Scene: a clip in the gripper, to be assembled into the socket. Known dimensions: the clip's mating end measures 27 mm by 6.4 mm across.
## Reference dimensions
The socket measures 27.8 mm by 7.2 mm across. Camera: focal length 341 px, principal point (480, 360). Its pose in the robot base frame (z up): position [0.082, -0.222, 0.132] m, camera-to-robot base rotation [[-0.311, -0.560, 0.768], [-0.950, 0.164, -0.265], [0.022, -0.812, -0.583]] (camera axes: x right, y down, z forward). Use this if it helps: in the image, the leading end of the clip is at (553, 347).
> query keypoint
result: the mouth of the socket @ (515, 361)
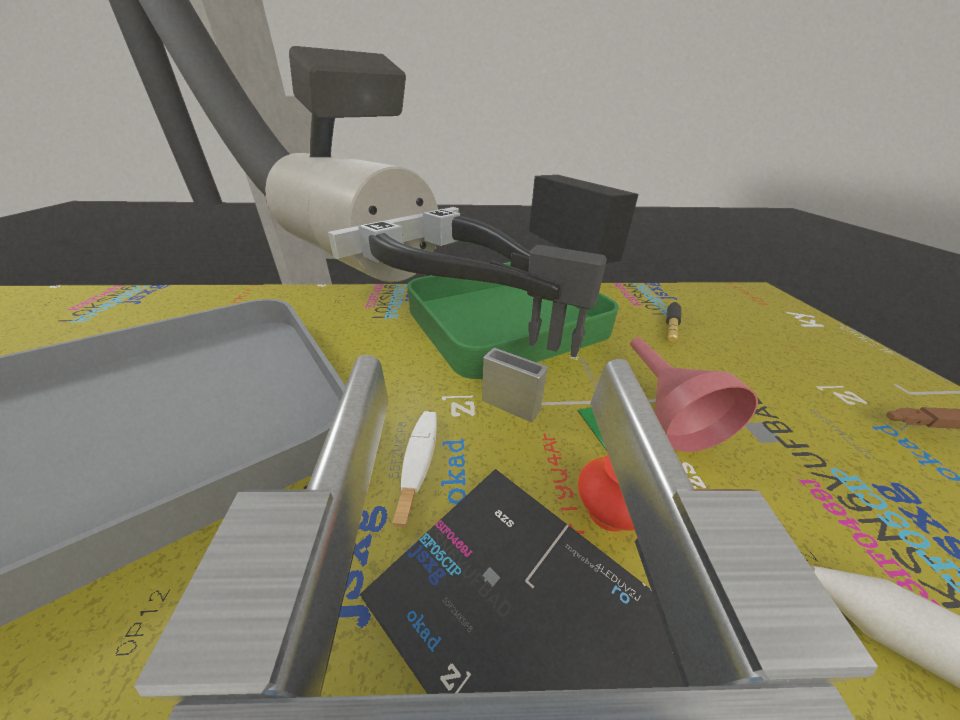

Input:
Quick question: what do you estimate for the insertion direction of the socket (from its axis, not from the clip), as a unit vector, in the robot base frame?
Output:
[0.00, 0.00, -1.00]

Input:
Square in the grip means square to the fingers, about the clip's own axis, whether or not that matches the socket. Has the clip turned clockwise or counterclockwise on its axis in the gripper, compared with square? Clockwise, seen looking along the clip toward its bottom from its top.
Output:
Counterclockwise

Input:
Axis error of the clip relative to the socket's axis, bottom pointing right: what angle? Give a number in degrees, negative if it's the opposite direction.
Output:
1

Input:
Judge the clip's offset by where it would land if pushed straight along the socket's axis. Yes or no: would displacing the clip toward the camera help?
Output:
Yes

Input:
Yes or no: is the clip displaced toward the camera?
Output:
No

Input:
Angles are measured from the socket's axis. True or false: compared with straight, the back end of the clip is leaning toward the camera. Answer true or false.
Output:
true

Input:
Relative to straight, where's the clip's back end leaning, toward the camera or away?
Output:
It's leaning toward the camera.

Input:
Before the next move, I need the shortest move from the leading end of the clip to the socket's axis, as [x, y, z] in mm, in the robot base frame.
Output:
[3.1, 19.1, 0.0]

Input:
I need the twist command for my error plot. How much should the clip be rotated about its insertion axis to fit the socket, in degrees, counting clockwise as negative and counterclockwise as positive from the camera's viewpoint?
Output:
-5°

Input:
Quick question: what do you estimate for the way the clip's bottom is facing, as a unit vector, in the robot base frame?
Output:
[0.05, -0.06, -1.00]

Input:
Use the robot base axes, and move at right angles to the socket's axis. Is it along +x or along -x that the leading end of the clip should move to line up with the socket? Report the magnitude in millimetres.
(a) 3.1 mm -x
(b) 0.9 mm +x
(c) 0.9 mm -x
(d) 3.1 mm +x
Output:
d

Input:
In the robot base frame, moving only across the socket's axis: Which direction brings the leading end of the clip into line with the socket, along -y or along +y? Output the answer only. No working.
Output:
+y

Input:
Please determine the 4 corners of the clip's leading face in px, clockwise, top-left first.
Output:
(532, 338), (579, 350), (575, 357), (528, 344)

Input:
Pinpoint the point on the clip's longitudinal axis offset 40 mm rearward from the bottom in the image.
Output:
(564, 273)

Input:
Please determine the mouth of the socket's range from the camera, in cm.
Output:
17.5 cm

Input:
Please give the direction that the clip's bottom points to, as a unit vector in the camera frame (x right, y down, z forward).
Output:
[0.02, 0.77, 0.63]

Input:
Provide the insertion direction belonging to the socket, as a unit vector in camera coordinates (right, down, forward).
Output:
[-0.02, 0.81, 0.58]

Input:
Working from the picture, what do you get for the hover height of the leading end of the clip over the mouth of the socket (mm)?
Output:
7.0 mm

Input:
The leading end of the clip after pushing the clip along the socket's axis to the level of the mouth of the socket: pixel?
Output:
(551, 358)
